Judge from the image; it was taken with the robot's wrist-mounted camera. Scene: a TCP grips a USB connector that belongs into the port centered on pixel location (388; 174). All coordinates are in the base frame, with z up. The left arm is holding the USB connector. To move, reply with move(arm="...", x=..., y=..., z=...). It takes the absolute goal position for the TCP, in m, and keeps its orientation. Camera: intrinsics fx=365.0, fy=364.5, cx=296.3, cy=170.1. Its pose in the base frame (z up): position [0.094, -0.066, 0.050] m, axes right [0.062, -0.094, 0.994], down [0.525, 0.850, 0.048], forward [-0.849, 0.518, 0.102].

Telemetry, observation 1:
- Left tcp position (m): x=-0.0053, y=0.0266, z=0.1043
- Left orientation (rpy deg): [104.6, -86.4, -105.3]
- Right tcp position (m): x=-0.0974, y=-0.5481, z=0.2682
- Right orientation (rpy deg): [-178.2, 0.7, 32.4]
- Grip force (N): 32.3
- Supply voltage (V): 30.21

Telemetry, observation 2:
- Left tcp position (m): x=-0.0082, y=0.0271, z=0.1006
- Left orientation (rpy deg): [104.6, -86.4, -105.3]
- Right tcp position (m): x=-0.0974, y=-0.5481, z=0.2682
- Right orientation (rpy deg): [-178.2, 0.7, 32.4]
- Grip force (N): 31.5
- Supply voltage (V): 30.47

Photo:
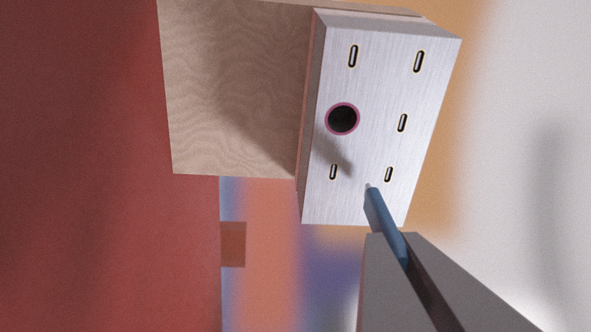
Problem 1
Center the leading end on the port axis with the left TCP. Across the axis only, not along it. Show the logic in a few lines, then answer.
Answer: Now at x=-0.0082, y=0.0271, z=0.1006
Move by x=0.0000, y=-0.0052, z=0.0109
x: -0.0082 + 0.0000 = -0.0082
y: 0.0271 - 0.0052 = 0.0219
z: 0.1006 + 0.0109 = 0.1115
So: move(arm="left", x=-0.0082, y=0.0219, z=0.1115)
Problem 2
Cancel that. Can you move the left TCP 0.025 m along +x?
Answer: move(arm="left", x=0.0168, y=0.0271, z=0.1006)
